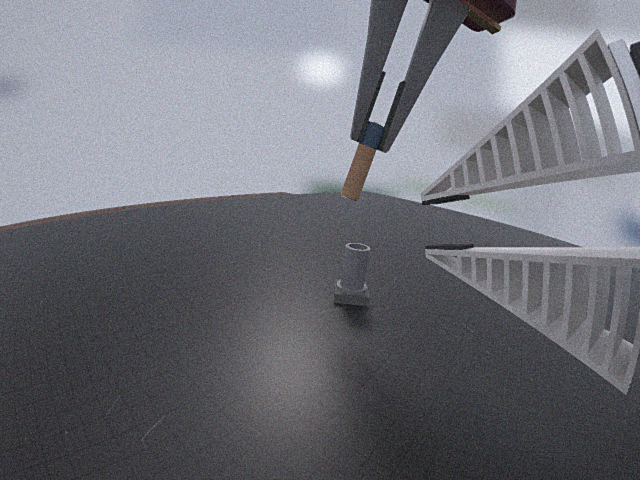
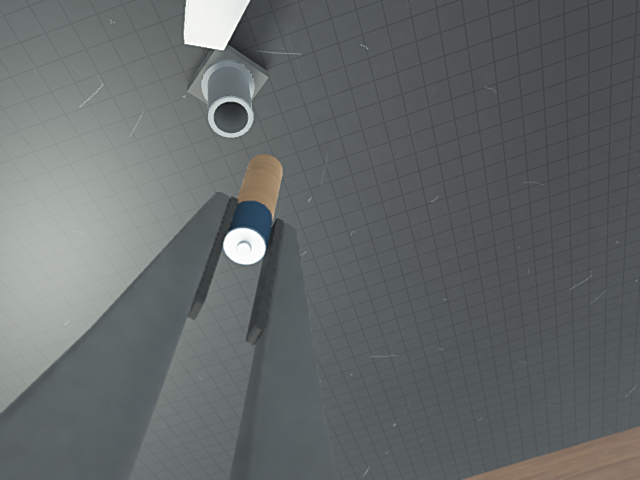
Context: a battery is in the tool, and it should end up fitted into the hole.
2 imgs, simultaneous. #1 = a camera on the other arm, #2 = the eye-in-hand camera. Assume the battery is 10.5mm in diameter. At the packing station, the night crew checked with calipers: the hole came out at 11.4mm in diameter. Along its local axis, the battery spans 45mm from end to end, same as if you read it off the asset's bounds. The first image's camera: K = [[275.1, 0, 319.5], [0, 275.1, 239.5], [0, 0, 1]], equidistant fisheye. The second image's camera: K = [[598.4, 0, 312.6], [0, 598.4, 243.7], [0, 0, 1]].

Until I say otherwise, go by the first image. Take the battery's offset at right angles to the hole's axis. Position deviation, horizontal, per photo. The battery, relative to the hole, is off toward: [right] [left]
Left
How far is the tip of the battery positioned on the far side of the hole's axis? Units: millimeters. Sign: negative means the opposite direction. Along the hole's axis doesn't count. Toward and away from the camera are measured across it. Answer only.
-3.0
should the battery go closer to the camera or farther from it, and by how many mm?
farther from the camera, 3.0 mm
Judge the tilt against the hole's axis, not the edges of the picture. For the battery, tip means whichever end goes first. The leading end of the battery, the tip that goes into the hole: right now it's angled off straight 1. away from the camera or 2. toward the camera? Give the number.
2
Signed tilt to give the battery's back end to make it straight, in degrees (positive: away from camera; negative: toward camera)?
-2.5°
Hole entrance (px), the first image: [358, 246]
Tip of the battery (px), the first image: [348, 198]
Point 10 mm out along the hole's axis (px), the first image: [360, 230]
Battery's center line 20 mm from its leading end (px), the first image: [361, 164]
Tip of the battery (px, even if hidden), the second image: [265, 170]
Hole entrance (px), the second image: [230, 117]
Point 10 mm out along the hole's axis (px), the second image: [232, 131]
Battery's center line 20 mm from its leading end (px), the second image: [256, 200]
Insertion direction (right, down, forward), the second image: [-0.15, -0.61, 0.78]
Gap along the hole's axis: 28.0 mm
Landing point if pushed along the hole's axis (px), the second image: [258, 127]
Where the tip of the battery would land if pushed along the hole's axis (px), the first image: [342, 245]
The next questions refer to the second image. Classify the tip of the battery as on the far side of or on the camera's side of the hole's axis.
Far side
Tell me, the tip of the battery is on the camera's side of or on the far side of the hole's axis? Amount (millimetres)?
4.5 mm to the far side
